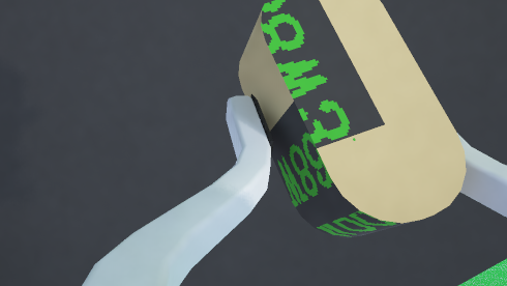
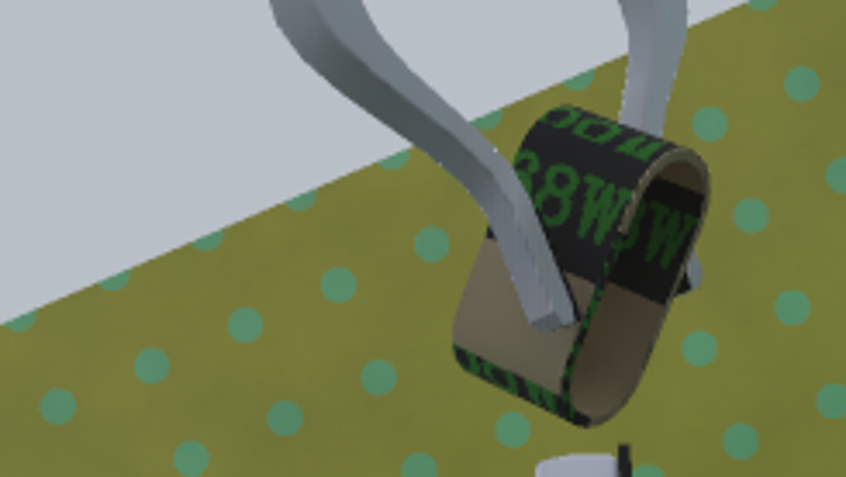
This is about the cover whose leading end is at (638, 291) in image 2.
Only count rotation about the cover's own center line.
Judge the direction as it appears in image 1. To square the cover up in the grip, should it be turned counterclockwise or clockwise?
Clockwise
